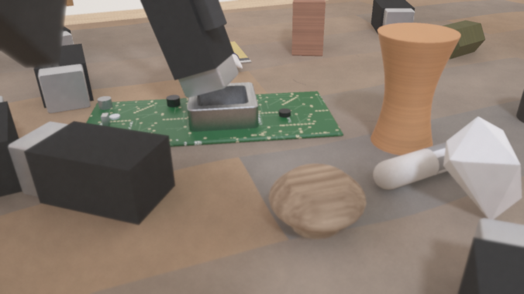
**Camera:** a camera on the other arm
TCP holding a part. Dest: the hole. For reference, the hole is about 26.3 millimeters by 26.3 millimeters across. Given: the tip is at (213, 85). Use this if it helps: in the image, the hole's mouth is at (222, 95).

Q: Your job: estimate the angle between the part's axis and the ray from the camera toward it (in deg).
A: 78

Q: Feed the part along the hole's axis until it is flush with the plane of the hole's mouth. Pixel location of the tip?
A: (213, 95)

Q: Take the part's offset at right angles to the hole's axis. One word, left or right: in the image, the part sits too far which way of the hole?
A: left

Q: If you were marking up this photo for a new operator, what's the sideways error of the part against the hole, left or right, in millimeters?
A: Left, 4.3 mm

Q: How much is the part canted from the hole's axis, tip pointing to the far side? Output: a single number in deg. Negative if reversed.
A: -8

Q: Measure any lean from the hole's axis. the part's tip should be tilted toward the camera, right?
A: no

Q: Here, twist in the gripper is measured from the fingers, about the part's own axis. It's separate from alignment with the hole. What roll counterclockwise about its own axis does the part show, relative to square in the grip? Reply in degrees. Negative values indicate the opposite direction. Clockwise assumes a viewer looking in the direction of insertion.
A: 24

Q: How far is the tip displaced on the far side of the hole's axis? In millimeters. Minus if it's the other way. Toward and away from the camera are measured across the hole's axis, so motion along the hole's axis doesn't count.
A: -0.3

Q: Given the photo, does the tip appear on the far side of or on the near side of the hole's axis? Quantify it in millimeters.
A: 0.3 mm to the near side

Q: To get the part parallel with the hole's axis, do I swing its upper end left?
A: No

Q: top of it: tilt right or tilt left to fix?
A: right

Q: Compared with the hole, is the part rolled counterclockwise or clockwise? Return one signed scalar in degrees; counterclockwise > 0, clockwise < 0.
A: -22
